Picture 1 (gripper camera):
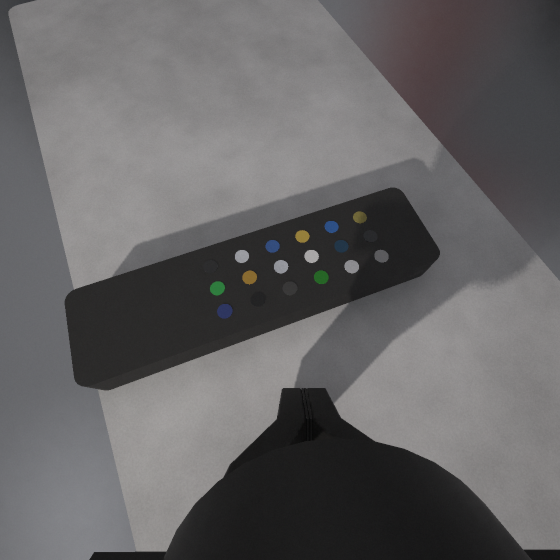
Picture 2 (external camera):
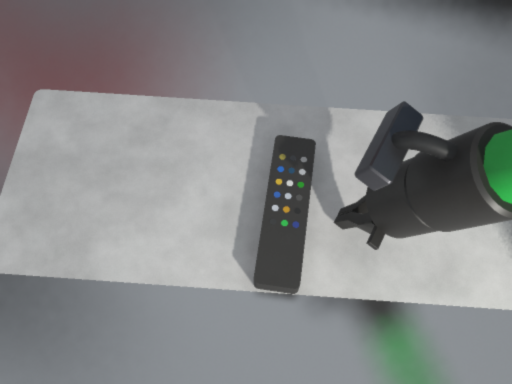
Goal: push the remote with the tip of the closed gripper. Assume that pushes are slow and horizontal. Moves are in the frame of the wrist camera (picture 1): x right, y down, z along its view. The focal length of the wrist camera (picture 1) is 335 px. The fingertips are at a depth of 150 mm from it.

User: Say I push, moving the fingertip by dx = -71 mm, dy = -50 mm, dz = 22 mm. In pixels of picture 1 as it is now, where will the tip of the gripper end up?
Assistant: (162, 289)

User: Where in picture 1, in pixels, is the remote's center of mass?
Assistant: (258, 282)

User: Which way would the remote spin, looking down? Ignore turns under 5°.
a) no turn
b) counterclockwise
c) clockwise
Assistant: c

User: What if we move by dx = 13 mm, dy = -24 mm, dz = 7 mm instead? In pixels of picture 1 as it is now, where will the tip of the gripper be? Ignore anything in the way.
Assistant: (330, 345)

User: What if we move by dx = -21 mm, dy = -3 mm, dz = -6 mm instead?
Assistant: (255, 402)
